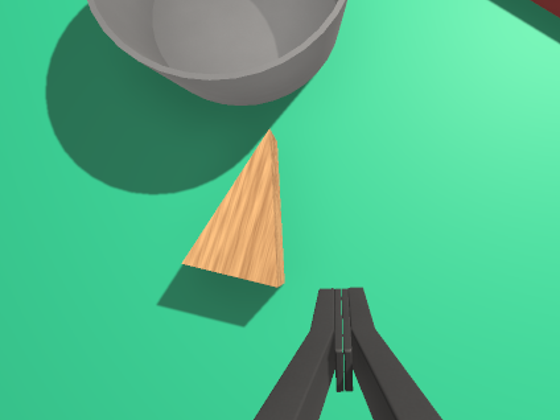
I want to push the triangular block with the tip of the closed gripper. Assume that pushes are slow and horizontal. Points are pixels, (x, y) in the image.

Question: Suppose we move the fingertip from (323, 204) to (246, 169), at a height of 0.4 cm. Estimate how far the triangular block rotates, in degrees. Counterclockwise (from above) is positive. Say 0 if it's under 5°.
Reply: 42
